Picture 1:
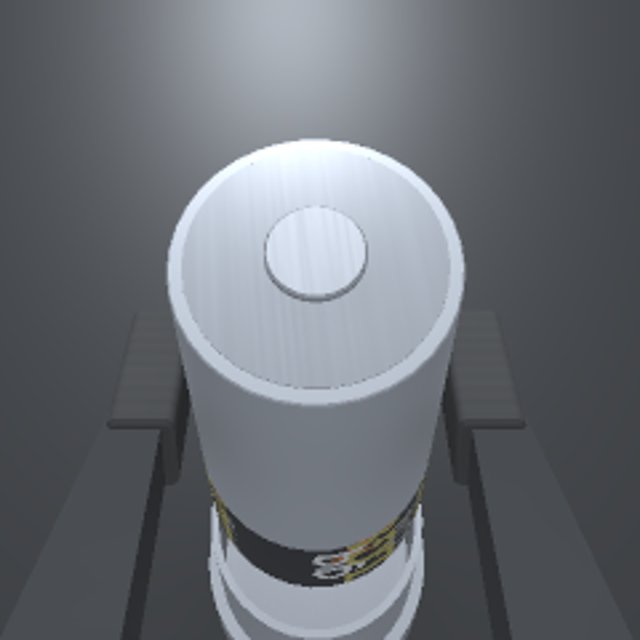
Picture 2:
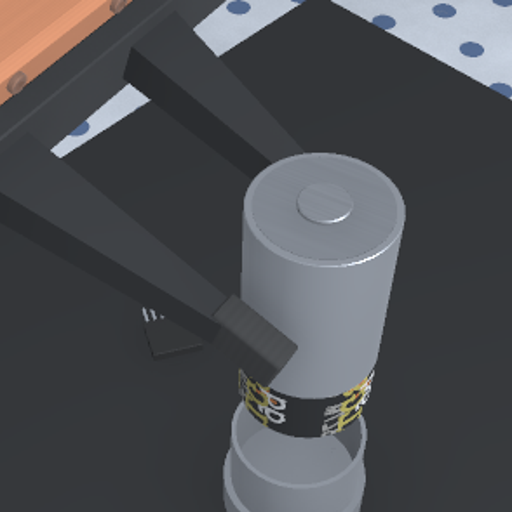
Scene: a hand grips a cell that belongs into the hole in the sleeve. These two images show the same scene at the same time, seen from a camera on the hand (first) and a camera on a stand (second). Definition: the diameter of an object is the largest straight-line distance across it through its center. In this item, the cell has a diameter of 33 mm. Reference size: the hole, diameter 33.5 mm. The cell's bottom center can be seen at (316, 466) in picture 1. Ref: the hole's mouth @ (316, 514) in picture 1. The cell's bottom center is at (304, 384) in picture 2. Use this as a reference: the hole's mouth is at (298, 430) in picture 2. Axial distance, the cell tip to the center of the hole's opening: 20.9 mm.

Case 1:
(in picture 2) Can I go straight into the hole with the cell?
Yes. It's lined up and straight, so push it straight in.
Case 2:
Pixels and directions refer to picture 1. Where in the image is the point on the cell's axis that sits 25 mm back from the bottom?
(316, 397)
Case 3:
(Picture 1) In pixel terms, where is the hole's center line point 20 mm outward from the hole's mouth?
(316, 470)
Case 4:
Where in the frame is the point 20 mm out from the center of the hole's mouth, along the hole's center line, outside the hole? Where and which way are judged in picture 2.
(303, 386)
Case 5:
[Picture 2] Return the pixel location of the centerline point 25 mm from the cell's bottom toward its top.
(311, 319)
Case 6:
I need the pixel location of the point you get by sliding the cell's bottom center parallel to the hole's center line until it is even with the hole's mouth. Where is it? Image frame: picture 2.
(299, 431)
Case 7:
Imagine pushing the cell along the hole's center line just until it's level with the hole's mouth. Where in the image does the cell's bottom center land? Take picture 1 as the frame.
(316, 513)
